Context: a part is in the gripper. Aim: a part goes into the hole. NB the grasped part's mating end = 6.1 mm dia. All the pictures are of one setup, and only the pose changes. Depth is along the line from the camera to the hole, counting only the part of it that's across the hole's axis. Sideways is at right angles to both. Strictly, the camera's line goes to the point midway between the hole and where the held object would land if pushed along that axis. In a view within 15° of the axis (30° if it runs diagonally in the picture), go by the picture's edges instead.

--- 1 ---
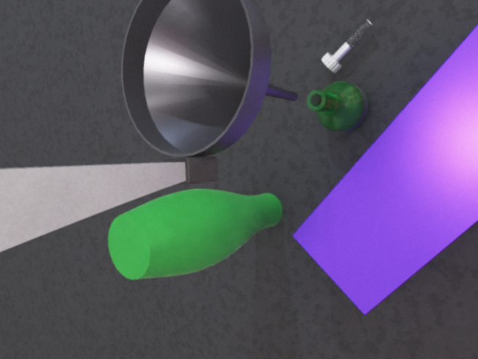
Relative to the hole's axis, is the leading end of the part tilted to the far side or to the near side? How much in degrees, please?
Near side, 1°
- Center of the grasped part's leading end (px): (294,96)
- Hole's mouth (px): (316,100)
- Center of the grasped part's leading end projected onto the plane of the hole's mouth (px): (314,102)
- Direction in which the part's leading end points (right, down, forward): [0.56, -0.08, 0.82]

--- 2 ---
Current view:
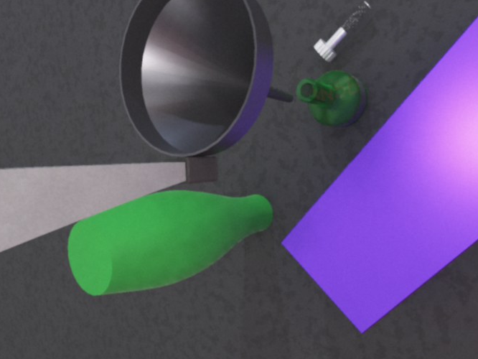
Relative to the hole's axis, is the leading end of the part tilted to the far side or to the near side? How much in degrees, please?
Far side, 1°
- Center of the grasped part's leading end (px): (289,97)
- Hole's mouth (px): (306,90)
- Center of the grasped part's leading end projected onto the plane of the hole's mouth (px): (290,98)
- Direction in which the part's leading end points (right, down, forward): [0.53, -0.08, 0.84]

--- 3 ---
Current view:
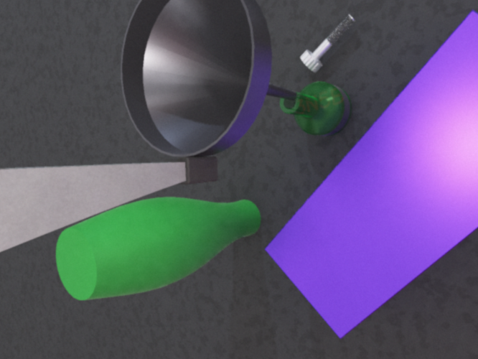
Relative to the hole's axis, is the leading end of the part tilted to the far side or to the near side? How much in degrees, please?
0°
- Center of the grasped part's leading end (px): (292,95)
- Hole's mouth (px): (289,102)
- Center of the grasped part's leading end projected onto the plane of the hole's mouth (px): (292,95)
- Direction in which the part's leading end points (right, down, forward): [0.55, -0.09, 0.83]

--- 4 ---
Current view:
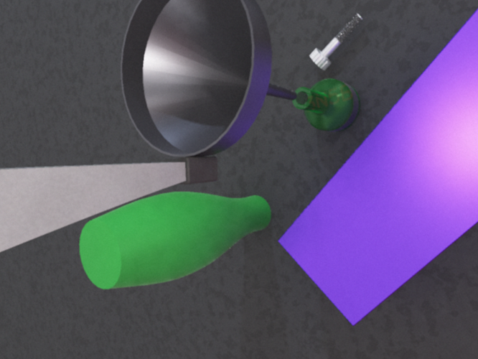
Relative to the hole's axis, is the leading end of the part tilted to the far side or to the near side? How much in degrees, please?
0°
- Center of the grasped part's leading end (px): (292,95)
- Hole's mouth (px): (301,98)
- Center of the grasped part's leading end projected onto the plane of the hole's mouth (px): (301,98)
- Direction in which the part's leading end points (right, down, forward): [0.55, -0.09, 0.83]

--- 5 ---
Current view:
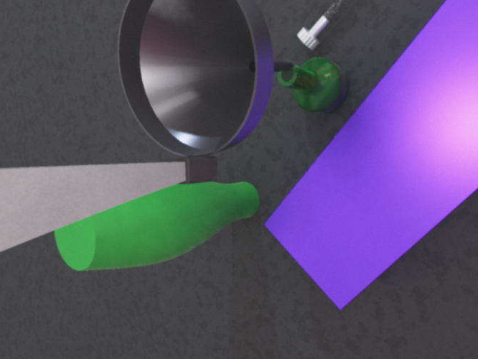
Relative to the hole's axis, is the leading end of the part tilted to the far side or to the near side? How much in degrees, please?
Far side, 6°
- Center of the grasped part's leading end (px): (289,65)
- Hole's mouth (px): (287,74)
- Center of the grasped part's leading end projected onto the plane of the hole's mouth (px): (291,66)
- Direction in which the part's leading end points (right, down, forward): [0.52, -0.29, 0.80]

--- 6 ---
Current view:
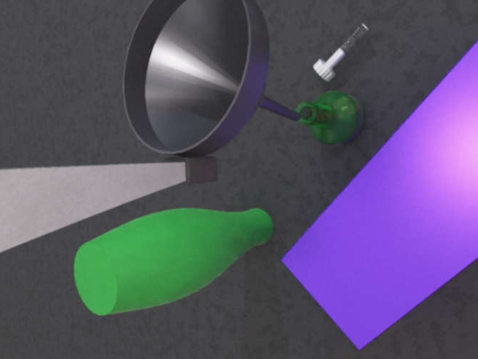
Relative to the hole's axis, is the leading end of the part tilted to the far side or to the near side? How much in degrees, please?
Near side, 4°
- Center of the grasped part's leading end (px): (296,116)
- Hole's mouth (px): (305,113)
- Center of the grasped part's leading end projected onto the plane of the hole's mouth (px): (301,117)
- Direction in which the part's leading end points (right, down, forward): [0.58, 0.06, 0.81]

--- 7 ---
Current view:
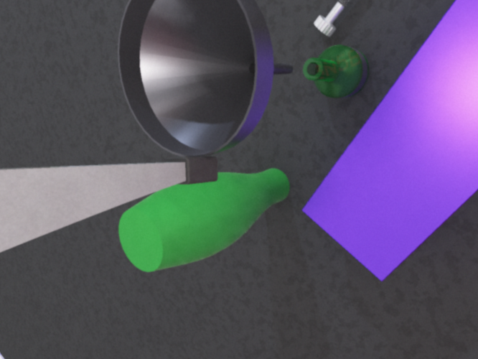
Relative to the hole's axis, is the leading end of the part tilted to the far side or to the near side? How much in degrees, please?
Far side, 2°
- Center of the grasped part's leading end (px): (289,68)
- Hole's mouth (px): (312,69)
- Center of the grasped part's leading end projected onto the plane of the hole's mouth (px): (305,70)
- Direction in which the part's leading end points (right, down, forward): [0.52, -0.27, 0.81]

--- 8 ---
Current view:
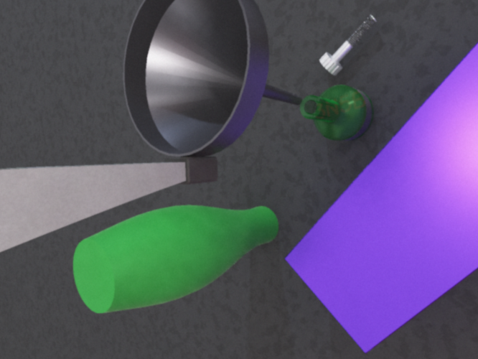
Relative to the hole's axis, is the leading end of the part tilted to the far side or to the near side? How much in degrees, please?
Near side, 1°
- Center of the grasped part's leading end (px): (298,100)
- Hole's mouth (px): (310,107)
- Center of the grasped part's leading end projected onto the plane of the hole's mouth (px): (298,100)
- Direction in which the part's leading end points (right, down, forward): [0.59, -0.05, 0.81]
